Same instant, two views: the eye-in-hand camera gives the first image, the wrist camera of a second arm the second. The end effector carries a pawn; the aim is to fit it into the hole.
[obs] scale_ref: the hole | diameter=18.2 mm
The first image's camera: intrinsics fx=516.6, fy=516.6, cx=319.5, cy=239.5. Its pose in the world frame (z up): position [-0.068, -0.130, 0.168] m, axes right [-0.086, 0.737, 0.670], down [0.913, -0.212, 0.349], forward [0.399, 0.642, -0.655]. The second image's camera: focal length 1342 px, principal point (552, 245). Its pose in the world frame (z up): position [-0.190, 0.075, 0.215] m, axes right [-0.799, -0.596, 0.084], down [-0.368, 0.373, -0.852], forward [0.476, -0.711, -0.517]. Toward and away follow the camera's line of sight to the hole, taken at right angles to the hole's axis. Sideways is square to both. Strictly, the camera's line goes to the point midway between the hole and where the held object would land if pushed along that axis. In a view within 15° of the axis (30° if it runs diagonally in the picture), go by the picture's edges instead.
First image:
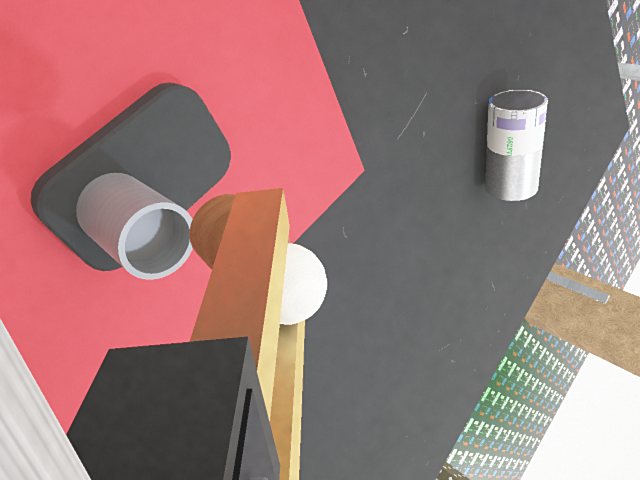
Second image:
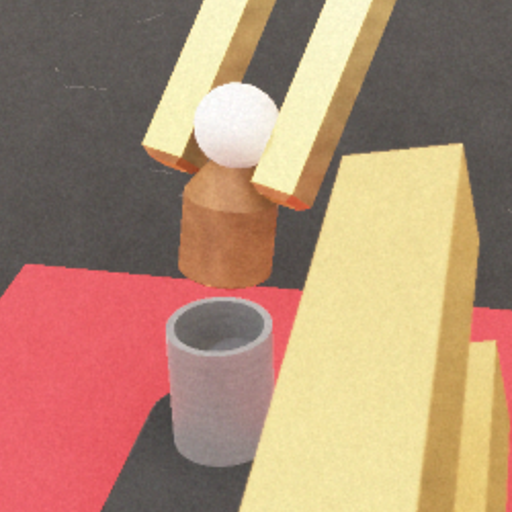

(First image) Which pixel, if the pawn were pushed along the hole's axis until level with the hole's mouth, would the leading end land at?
(179, 201)
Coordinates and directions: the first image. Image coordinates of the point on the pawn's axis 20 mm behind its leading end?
(263, 263)
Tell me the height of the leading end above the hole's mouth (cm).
2.10
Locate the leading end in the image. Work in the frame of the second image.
(224, 269)
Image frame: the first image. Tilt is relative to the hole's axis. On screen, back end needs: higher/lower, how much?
Higher, 6°
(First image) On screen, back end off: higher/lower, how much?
Lower, 6°
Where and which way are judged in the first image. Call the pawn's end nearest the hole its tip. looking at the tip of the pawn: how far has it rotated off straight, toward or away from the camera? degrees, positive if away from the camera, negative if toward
+7°
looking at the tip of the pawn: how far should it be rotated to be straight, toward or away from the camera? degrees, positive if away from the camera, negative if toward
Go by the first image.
-7°
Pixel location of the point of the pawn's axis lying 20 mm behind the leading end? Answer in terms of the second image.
(233, 173)
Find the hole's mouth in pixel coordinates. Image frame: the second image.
(219, 325)
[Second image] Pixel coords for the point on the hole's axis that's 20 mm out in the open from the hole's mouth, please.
(214, 242)
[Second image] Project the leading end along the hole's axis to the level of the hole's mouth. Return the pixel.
(229, 358)
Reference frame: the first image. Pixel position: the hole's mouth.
(158, 241)
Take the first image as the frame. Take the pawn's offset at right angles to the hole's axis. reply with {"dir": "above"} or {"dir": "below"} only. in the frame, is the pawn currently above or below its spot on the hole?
{"dir": "above"}
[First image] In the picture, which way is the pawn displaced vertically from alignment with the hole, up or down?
Up
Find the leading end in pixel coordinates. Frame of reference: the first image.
(224, 228)
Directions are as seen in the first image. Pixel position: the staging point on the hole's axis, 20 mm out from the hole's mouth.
(198, 271)
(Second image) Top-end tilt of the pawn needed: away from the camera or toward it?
The top end needs tilting 6° toward the camera.
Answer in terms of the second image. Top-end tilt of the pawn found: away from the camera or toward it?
The top end is tilted 6° away from the camera.
